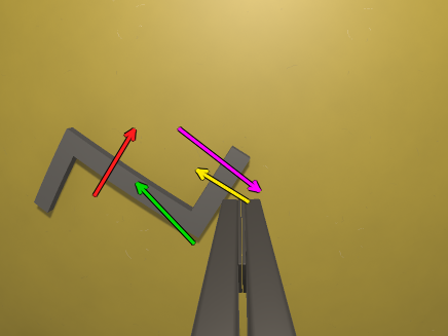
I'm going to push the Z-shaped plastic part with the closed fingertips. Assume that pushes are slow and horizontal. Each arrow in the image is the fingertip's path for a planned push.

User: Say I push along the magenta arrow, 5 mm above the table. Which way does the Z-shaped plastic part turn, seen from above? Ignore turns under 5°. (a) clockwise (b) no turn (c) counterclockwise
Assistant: a
